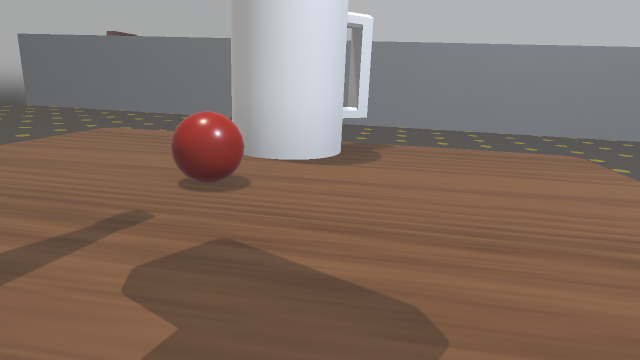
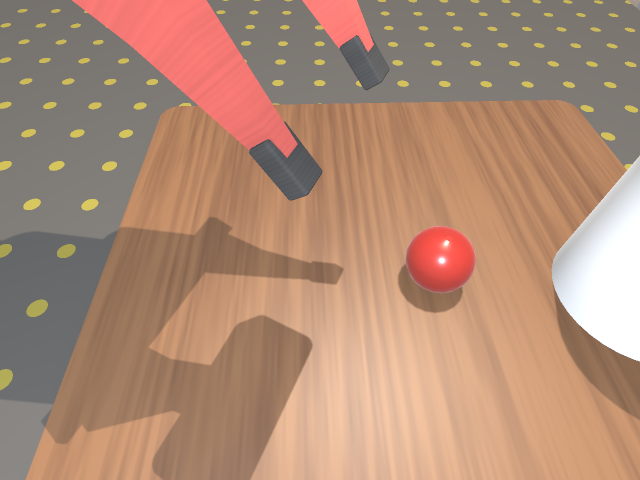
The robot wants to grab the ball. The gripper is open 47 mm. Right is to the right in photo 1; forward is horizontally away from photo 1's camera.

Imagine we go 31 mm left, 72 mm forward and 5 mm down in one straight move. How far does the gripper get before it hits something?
All the way
